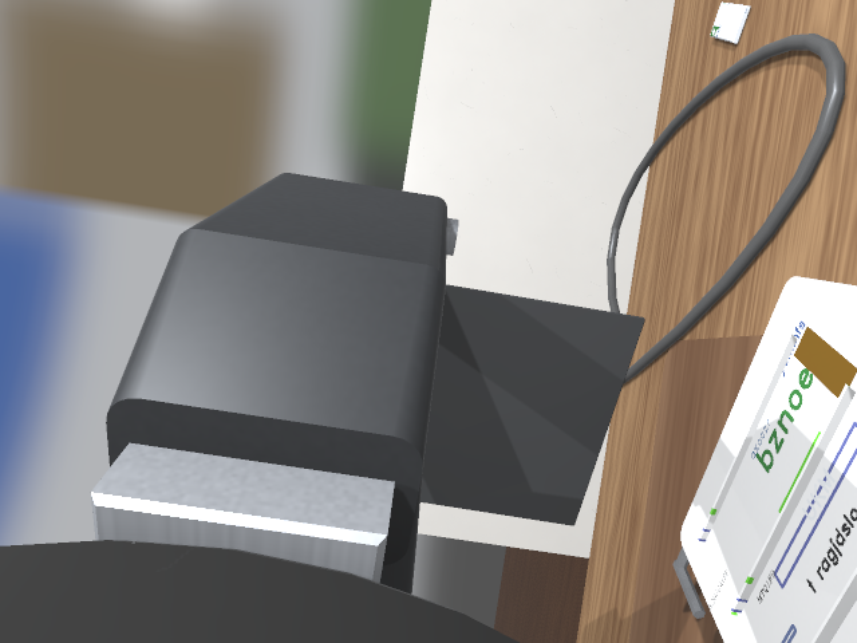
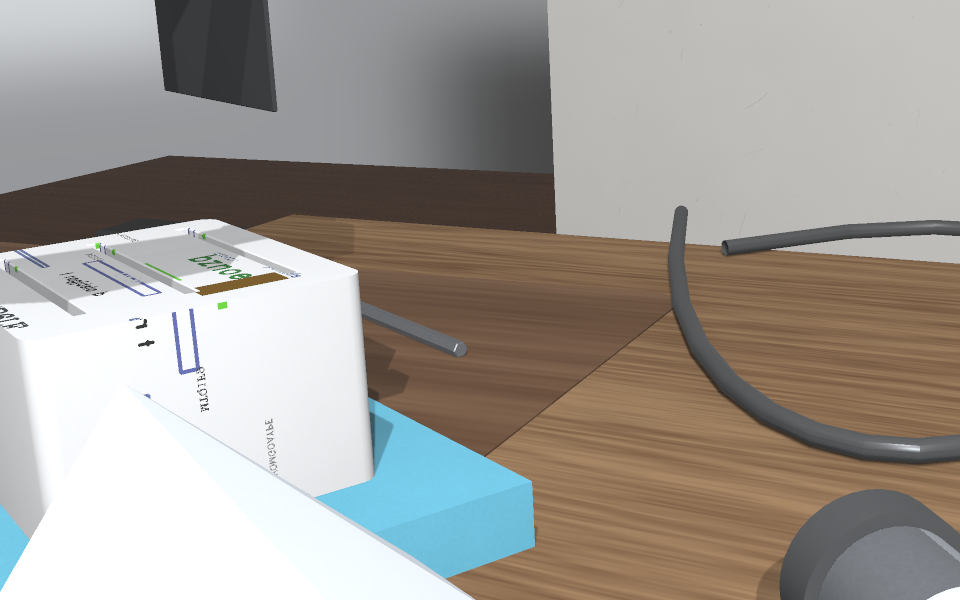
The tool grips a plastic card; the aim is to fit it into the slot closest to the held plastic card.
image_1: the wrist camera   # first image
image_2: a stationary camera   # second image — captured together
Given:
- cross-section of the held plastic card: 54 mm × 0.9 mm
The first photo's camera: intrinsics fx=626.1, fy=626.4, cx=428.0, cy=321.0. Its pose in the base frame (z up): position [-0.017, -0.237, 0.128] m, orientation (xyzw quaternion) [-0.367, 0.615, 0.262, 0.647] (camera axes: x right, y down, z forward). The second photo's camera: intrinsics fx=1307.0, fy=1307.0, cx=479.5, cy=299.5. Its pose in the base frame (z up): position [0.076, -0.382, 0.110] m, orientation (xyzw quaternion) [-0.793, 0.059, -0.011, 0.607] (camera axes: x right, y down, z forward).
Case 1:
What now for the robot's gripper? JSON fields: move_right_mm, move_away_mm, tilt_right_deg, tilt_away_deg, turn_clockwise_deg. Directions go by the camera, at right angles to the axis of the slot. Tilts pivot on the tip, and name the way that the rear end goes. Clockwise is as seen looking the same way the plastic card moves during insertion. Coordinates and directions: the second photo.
{"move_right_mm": 0.2, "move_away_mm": -0.1, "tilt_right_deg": 0, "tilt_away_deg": 1, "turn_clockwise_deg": 0}

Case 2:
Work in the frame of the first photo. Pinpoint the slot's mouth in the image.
[742, 449]

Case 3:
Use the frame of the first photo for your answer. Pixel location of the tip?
[606, 430]

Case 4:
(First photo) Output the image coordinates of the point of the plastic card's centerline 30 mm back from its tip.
[469, 408]

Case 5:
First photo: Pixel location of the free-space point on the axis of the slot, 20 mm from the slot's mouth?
[652, 436]

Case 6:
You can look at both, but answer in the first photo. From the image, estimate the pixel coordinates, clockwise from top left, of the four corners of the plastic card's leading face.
[642, 323], [643, 325], [576, 521], [575, 518]

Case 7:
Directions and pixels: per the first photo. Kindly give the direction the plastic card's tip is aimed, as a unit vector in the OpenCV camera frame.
[0.99, 0.16, 0.03]

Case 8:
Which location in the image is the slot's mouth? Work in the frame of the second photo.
[233, 248]

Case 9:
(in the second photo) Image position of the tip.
[216, 100]

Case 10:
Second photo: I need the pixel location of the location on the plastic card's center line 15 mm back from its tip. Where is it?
[208, 22]

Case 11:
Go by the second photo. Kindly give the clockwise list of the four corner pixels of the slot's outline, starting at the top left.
[177, 229], [187, 227], [298, 271], [287, 273]

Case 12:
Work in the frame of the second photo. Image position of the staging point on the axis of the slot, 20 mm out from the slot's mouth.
[222, 150]

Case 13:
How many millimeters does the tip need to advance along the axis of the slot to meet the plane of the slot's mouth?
30 mm

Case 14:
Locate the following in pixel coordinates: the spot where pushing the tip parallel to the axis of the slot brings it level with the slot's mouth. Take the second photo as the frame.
[232, 248]

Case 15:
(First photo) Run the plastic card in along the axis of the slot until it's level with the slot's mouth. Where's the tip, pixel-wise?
[742, 450]

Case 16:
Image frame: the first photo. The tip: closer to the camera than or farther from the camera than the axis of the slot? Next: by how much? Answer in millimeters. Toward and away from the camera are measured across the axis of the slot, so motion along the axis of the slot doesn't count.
0 mm

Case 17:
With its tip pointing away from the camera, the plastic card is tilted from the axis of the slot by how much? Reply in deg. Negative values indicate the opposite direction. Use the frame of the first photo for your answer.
0

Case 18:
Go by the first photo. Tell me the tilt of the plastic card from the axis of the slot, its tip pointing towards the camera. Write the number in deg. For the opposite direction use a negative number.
0
